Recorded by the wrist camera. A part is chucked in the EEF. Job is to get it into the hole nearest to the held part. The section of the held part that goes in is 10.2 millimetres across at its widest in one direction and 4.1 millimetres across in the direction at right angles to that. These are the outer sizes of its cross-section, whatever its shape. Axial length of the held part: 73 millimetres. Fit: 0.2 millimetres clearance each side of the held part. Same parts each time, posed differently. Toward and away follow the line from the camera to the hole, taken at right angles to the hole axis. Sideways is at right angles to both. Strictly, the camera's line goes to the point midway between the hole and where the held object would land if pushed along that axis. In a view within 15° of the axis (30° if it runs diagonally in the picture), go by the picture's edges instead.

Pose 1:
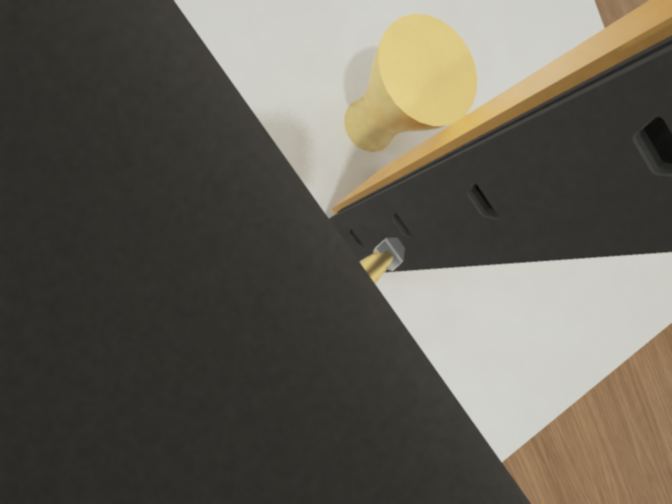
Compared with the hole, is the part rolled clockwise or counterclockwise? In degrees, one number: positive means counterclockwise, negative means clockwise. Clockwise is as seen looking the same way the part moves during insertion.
-1
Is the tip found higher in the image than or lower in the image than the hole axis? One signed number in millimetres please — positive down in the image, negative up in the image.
4.2
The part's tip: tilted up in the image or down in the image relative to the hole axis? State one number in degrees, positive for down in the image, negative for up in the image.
0
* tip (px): [399, 243]
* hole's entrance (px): [401, 226]
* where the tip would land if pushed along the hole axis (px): [407, 235]
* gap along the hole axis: 4.3 mm

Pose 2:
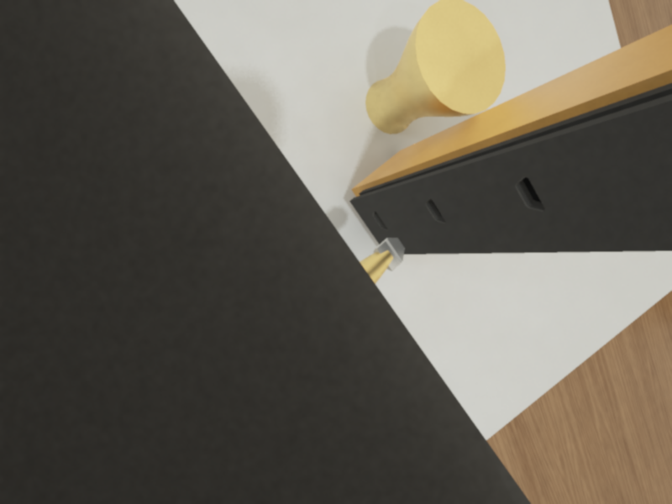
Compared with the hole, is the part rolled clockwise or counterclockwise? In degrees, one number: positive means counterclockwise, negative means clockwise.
0
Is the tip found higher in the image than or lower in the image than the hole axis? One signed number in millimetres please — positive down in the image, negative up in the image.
0.0
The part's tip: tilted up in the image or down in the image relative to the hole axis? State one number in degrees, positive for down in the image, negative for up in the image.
0
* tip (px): [399, 243]
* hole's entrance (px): [434, 211]
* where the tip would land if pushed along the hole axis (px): [434, 211]
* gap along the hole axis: 19.0 mm

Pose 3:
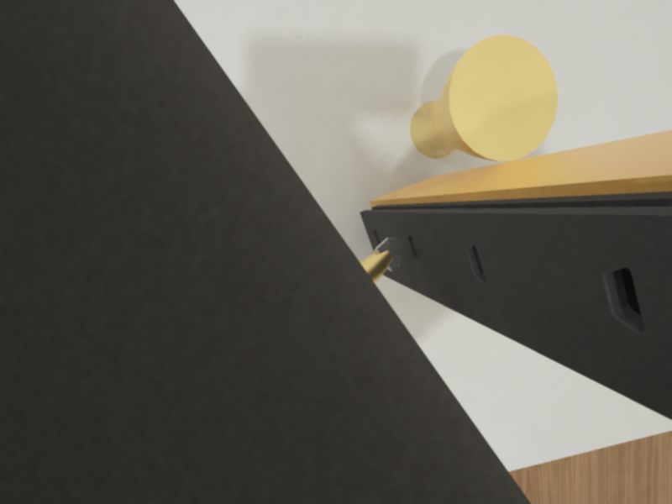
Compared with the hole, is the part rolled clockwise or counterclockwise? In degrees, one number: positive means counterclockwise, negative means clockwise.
0
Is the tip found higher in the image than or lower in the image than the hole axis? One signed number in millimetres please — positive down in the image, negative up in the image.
-3.5
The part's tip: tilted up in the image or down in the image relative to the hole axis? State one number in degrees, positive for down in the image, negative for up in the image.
-18
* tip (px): [399, 243]
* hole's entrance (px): [412, 248]
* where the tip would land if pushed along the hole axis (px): [410, 238]
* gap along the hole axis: 4.1 mm

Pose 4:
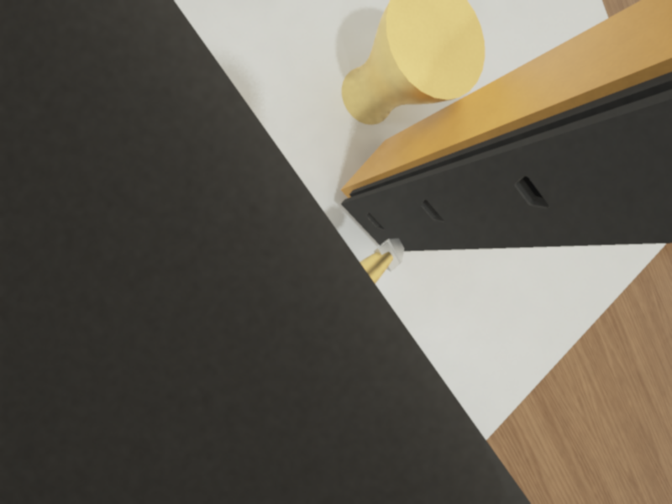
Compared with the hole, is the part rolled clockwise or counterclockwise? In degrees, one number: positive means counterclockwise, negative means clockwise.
-10
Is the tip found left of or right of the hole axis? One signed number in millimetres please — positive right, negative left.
-1.7
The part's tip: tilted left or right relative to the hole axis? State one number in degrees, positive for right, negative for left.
8
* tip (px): [399, 243]
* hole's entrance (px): [430, 211]
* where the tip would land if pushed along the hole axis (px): [423, 213]
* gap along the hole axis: 14.8 mm

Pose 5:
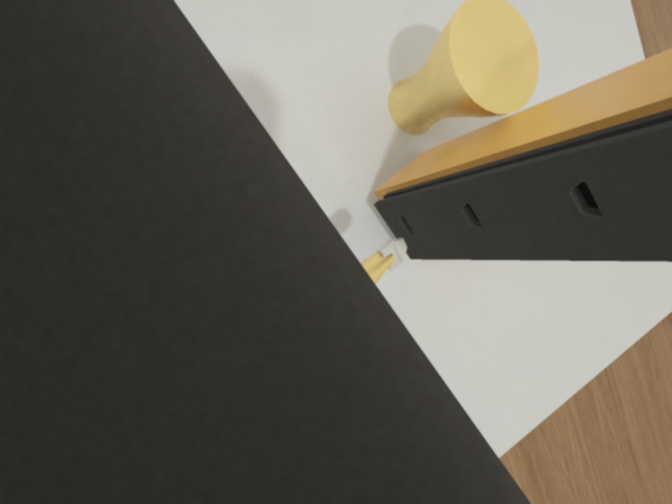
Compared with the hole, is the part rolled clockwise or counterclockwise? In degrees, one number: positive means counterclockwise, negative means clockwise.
-26
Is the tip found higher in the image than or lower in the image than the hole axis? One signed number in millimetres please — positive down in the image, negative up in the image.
-9.3
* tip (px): [403, 242]
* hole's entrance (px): [470, 216]
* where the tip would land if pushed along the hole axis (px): [448, 201]
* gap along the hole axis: 24.3 mm

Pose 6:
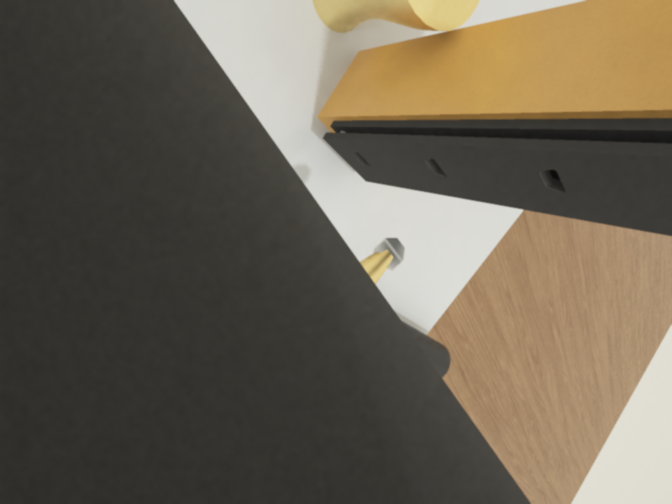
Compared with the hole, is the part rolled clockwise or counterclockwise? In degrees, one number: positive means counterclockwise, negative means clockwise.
29
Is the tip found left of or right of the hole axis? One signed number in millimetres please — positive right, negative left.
2.6
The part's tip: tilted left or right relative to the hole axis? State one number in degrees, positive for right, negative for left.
16
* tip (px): [399, 243]
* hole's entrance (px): [435, 167]
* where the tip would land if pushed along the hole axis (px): [439, 174]
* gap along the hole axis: 29.2 mm
